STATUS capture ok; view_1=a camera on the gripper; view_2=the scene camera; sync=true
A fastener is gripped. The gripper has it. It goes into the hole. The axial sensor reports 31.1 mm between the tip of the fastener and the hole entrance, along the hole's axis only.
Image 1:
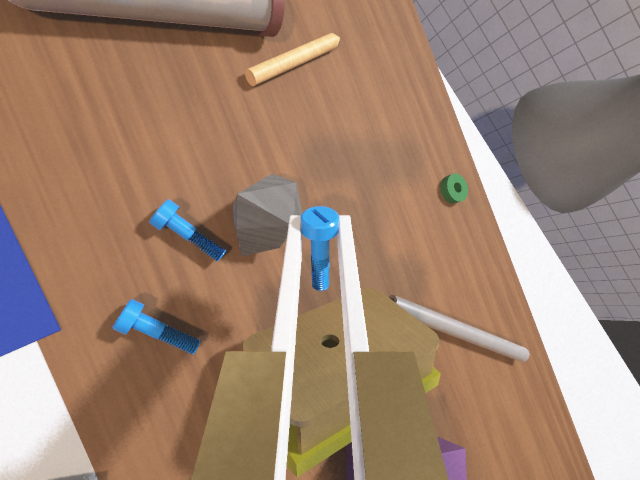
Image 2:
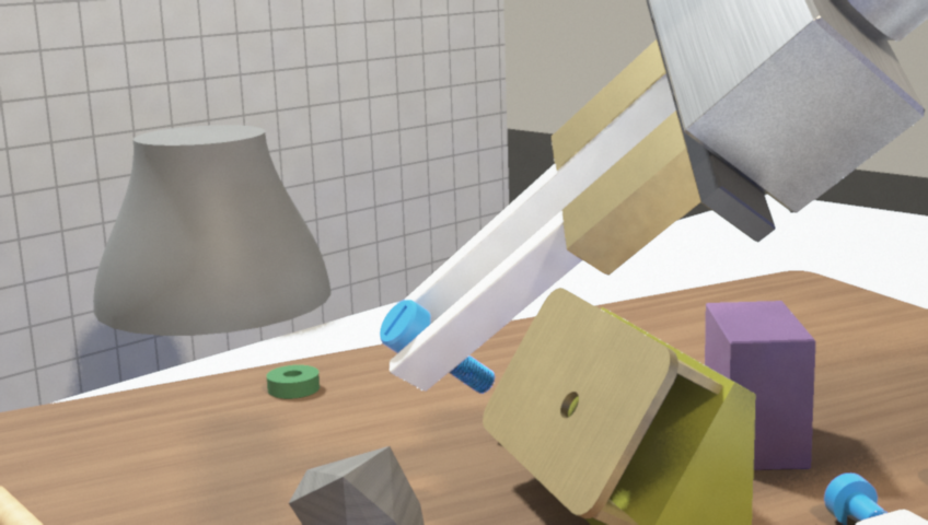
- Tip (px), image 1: (320, 285)
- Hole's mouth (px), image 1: (329, 341)
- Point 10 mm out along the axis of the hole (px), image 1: (330, 325)
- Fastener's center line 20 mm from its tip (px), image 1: (320, 251)
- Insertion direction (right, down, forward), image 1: [0.00, 0.88, 0.47]
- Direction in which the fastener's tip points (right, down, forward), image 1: [0.01, 0.78, 0.62]
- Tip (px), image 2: (486, 382)
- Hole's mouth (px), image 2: (569, 404)
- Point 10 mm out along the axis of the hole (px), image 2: (544, 392)
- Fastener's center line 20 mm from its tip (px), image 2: (439, 350)
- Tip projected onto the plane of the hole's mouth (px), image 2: (565, 420)
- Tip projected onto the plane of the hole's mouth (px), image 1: (320, 336)
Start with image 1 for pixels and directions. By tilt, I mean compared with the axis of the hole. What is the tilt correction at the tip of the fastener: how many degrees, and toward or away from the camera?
10° toward the camera
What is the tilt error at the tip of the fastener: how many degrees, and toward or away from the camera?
10° away from the camera
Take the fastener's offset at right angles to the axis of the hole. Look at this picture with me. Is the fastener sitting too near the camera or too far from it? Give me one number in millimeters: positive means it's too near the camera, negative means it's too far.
-2.7 mm
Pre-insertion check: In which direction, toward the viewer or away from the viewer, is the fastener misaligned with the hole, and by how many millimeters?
Away from the viewer, 2.7 mm
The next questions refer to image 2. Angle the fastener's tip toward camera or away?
toward
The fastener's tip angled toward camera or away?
away
